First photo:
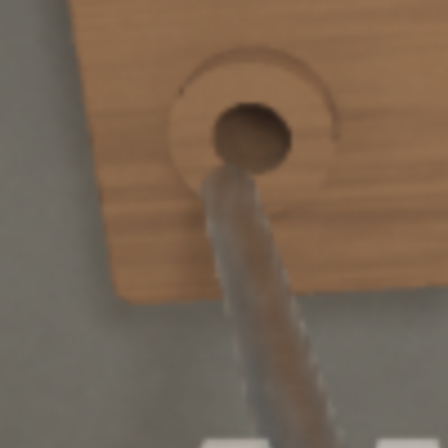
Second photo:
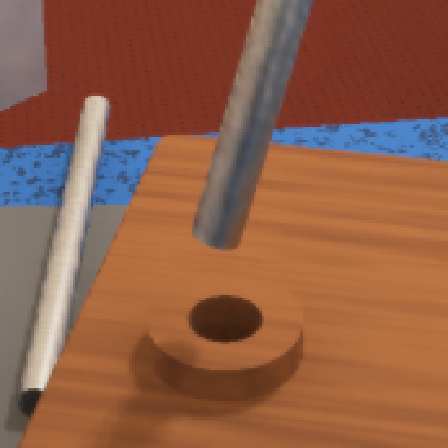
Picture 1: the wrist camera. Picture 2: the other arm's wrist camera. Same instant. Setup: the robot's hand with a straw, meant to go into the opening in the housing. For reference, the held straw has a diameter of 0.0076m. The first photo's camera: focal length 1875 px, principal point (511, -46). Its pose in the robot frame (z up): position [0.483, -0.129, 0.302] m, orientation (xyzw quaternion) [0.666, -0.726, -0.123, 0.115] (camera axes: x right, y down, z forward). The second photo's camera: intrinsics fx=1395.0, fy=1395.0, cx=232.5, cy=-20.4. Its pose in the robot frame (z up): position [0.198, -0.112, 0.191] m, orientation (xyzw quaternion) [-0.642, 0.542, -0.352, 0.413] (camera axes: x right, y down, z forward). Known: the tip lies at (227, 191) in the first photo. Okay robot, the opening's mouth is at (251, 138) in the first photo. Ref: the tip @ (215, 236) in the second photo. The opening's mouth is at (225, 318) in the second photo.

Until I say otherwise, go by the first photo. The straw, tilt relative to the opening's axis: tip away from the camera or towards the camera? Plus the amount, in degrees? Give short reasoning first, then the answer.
Tip at (227, 191)
50 mm back along its center line: (259, 302)
If it were straight, that would be at (165, 392)
The difference has a component of 100.7 px towards the camera
At about 7.78 px/mm, that's 100.7 / 7.78 = 12.9 mm
Its back end leans asin(12.9 / 50) = 15° that way, so its tip points away from the camera
Answer: Away, 15 degrees

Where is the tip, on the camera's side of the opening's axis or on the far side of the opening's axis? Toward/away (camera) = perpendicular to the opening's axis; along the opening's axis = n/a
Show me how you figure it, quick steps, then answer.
The first photo: tip at (227, 191), opening at (251, 138)
The second photo: tip at (215, 236), opening at (225, 318)
Let g be the gap along the axis, d the offset away from the first photo's camera, and s the offset to the right in the first photo
s ≈ -1.1 mm
In the first photo it looks 7.7 mm out along the axis: 0.44 g + 0.9 d = 7.7
In the second photo it looks 11.9 mm out along the axis: 0.79 g - 0.52 d - 0.33 s = 11.9
Solving: g = 15.3 mm, d = 1.1 mm
Answer: Far side

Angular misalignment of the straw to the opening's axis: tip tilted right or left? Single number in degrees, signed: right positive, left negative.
-8
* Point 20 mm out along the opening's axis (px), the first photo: (232, 202)
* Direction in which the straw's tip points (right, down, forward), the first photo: [-0.22, -0.13, 0.97]
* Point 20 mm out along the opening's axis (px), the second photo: (225, 209)
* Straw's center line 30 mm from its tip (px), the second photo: (269, 53)
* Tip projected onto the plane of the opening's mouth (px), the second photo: (215, 319)
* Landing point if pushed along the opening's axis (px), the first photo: (242, 143)

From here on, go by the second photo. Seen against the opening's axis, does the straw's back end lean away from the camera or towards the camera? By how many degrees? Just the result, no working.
Away, 8 degrees

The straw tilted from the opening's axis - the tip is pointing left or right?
Left

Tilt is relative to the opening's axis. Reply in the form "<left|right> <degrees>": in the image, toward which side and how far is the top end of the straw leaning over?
right 15
